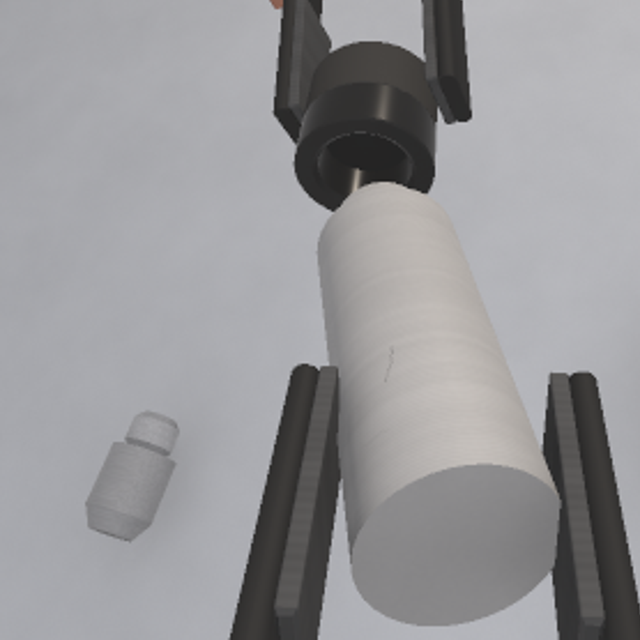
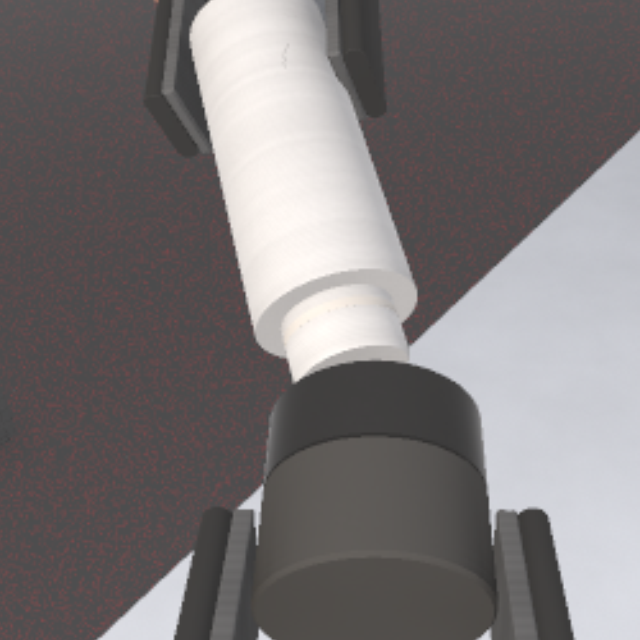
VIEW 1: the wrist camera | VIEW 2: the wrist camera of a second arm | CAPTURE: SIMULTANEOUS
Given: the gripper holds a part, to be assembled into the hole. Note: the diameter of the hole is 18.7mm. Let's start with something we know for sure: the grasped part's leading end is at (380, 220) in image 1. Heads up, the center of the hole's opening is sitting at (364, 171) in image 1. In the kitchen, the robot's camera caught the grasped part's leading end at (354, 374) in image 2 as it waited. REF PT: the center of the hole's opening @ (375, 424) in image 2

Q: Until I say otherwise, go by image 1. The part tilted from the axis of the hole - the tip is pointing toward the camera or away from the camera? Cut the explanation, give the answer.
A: Away
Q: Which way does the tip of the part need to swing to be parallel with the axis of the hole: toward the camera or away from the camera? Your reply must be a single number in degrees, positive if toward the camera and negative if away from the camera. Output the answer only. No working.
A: 17
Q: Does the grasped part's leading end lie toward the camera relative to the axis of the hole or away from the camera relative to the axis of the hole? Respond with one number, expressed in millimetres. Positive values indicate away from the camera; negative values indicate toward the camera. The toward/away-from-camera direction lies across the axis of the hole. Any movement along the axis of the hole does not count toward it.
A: 1.9
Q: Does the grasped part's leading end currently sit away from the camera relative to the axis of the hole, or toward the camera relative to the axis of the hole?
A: Away
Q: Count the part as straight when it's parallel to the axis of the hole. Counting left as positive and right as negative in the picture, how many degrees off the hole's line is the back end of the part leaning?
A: -10°
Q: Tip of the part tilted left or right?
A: Left
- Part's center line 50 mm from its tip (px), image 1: (426, 408)
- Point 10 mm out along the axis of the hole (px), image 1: (359, 208)
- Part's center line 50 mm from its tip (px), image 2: (281, 120)
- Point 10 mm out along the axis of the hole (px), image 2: (376, 364)
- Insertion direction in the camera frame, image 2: [0.00, 0.65, -0.76]
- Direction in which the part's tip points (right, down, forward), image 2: [0.27, 0.77, -0.58]
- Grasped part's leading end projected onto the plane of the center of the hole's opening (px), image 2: (352, 438)
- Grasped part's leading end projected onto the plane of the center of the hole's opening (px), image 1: (384, 180)
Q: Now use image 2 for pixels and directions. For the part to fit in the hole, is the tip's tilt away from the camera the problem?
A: Yes
